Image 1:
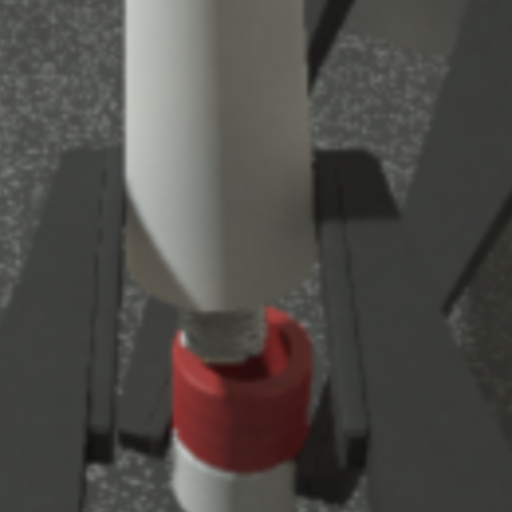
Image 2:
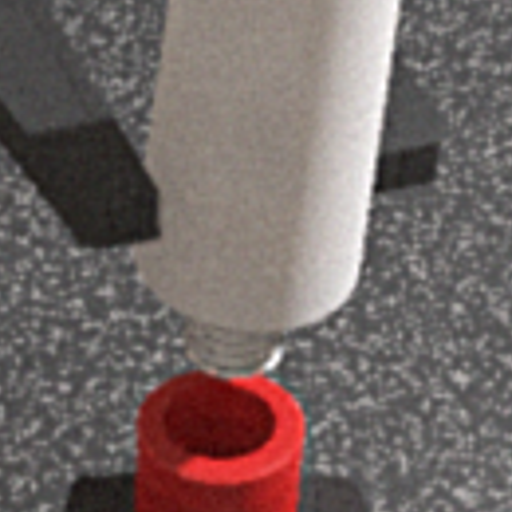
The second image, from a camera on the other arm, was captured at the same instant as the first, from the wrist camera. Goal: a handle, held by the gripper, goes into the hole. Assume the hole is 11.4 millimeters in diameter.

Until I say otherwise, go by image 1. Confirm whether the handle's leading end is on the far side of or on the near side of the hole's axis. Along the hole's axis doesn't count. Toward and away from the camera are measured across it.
Near side
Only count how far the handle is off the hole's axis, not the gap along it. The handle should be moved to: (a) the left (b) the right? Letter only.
b
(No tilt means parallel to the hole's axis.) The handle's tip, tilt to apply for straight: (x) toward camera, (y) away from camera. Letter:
y
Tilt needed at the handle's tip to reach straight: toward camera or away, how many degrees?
Away, 5°
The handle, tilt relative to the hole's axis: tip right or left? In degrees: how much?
Right, 3°
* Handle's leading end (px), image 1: [223, 337]
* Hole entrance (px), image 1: [243, 347]
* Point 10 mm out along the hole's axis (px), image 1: [246, 283]
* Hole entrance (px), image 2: [219, 420]
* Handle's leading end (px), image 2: [231, 346]
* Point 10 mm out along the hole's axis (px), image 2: [223, 342]
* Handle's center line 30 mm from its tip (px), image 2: [270, 84]
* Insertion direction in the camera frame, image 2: [0.00, 0.69, 0.72]
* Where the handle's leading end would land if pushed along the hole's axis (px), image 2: [229, 388]
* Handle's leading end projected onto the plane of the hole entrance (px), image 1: [222, 372]
